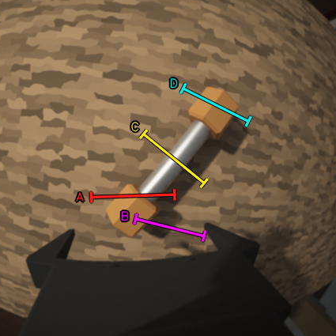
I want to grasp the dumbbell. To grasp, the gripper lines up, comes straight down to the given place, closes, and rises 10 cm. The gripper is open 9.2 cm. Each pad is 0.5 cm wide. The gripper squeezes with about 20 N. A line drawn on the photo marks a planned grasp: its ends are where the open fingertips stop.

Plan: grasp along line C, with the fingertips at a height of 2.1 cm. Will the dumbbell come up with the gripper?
Yes
